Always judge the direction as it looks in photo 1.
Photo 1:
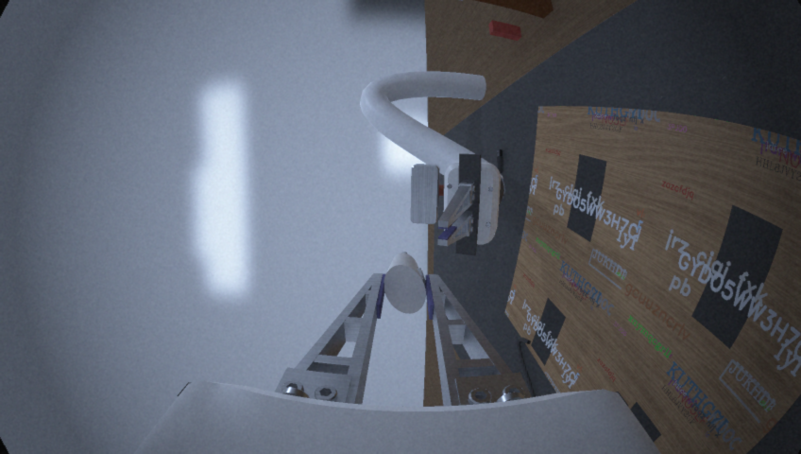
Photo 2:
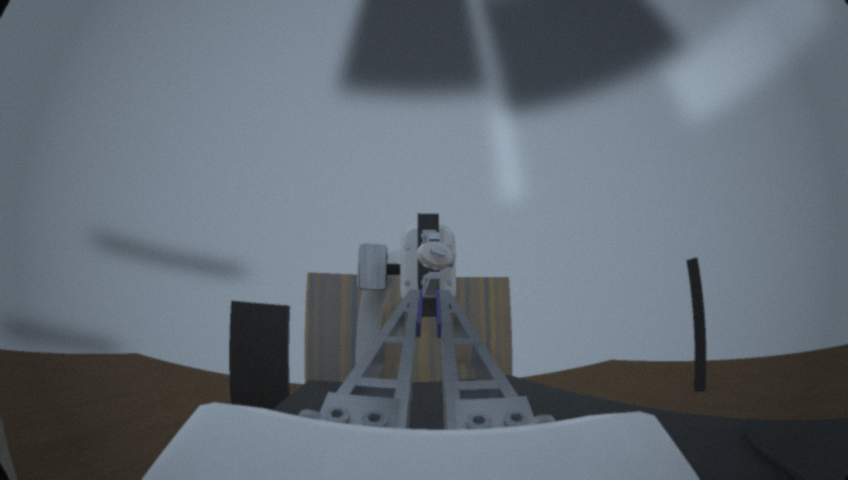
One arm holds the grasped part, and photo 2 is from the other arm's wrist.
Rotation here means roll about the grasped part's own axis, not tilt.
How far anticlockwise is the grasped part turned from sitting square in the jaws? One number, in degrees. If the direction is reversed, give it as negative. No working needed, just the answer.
19
